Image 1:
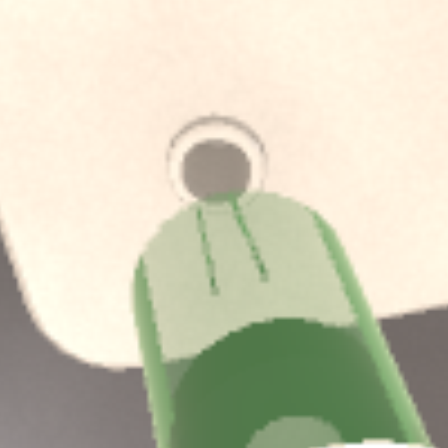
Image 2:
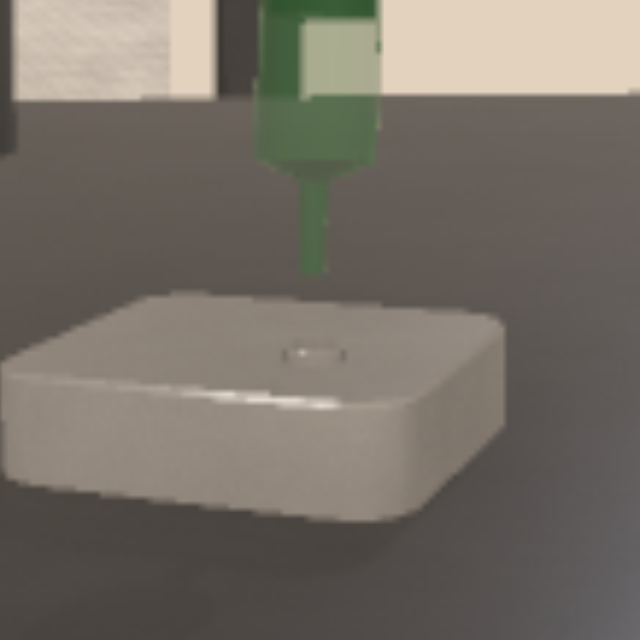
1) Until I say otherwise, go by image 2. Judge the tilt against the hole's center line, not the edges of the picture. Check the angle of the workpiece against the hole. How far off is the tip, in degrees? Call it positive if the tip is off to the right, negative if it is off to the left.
-2°
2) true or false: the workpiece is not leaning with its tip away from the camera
true
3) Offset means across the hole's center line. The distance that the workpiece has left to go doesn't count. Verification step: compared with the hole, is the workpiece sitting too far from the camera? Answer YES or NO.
YES
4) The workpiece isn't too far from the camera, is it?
Yes, it is.
